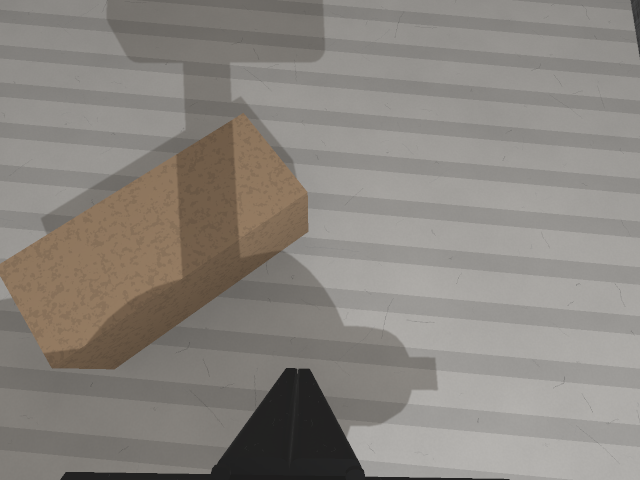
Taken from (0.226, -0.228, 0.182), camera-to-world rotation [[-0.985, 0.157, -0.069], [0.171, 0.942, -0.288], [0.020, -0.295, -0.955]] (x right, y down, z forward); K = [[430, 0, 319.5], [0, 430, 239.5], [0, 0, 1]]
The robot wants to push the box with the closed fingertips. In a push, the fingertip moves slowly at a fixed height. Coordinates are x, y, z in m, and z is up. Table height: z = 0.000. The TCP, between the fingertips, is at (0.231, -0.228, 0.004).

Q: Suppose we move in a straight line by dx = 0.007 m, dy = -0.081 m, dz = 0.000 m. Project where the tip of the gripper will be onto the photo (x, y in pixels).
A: (253, 190)

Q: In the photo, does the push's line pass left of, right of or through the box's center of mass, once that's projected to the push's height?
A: Right of it

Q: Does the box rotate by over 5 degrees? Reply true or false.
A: true

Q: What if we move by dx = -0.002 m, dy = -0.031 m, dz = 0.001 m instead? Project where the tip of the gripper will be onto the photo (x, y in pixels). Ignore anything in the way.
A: (291, 297)

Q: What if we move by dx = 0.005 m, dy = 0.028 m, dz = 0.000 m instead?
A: (296, 454)

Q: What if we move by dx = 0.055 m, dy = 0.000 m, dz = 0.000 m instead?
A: (156, 400)
